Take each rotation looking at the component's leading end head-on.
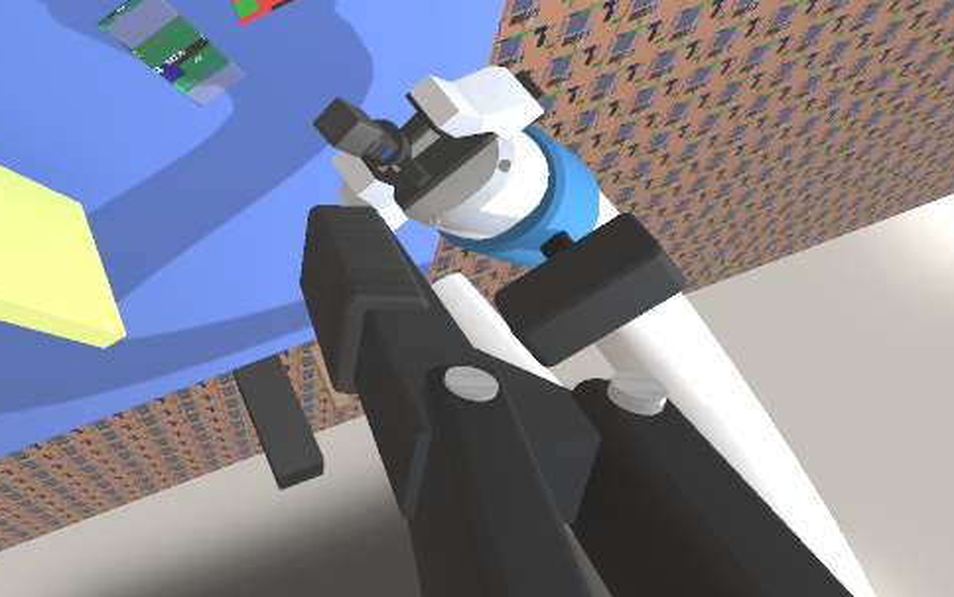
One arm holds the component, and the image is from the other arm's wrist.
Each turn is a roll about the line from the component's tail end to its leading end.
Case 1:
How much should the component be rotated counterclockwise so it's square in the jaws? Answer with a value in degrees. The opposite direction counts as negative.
-5.1
